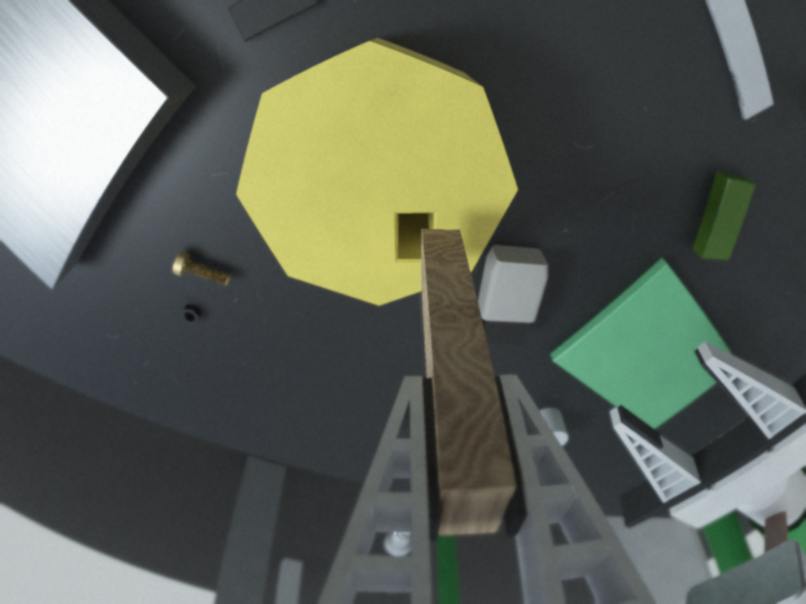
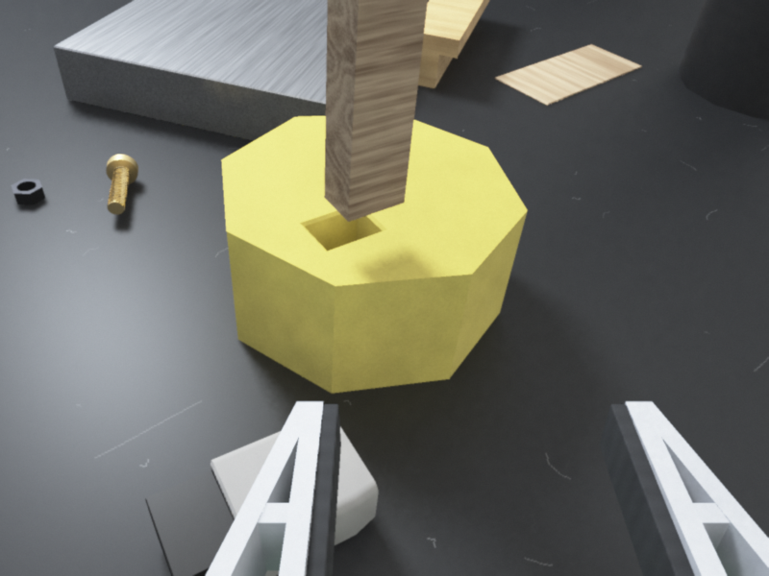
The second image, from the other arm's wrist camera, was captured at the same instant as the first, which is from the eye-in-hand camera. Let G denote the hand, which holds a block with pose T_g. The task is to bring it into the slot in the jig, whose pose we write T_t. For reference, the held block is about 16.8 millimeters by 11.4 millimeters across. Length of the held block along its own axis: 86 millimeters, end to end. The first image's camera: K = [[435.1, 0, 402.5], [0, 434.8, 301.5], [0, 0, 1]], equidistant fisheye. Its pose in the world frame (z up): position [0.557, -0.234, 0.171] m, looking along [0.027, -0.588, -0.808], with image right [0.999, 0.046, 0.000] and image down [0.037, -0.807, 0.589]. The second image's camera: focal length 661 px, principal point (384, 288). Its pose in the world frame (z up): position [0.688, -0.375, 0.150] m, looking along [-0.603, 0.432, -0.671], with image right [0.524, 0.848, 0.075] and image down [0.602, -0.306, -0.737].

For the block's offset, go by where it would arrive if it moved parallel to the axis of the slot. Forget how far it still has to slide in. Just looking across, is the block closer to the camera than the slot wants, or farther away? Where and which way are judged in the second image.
closer

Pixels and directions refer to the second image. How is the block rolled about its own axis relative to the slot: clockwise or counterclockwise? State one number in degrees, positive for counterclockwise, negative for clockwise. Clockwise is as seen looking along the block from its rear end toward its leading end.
0

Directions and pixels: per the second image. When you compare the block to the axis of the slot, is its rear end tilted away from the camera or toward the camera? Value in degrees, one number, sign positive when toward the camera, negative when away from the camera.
0

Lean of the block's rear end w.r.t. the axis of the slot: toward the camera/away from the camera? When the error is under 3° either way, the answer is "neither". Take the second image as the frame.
neither
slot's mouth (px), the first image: (415, 237)
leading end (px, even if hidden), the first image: (439, 252)
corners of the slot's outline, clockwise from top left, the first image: (396, 214), (434, 213), (432, 260), (397, 260)
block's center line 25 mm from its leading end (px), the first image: (446, 299)
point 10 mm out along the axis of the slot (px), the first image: (416, 252)
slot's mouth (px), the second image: (343, 226)
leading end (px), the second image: (364, 202)
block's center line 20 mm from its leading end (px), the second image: (368, 131)
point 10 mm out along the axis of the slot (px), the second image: (344, 195)
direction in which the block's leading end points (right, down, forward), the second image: [-0.08, 0.74, 0.67]
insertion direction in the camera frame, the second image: [-0.08, 0.74, 0.67]
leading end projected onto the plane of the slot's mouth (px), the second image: (361, 239)
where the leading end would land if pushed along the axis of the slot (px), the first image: (437, 234)

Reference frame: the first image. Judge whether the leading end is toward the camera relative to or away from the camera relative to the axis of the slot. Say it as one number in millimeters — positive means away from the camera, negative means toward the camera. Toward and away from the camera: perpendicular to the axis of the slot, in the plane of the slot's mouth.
-0.3
